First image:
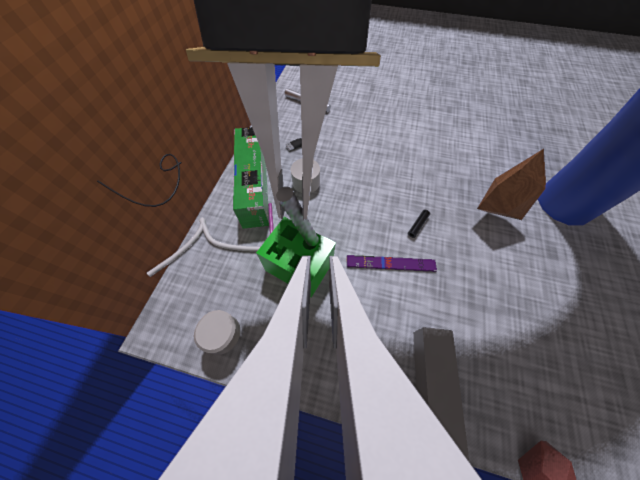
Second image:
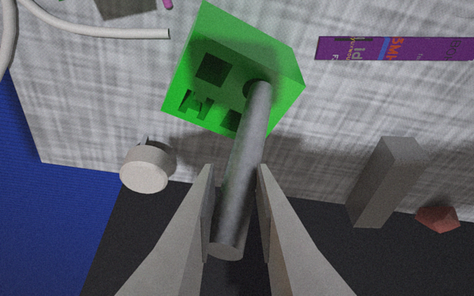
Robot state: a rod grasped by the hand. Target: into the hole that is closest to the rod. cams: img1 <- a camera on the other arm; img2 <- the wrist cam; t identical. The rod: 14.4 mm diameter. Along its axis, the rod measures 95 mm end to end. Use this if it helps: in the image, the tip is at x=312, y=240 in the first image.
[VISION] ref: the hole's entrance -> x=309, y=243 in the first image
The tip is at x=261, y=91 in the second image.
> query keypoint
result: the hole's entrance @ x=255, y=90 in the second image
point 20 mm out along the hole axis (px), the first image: x=309, y=234
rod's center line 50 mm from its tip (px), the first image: x=300, y=220
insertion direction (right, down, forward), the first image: [0.00, 0.47, 0.88]
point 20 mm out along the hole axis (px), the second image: x=257, y=109
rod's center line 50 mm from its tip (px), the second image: x=246, y=156
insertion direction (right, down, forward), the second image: [0.00, -0.67, 0.74]
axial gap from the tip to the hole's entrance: 4.4 mm
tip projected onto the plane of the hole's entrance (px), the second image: x=261, y=87
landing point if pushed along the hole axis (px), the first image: x=312, y=242
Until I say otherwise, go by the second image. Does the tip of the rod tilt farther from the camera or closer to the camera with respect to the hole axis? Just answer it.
closer
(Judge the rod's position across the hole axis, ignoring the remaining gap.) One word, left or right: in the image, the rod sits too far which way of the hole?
right
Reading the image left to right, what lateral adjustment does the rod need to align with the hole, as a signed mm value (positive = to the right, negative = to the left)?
-3.3 mm
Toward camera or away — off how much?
1.4 mm toward the camera.
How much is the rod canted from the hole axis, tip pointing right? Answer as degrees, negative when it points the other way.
12
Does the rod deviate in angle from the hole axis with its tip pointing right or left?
right
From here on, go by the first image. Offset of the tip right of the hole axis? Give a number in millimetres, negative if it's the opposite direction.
3.3
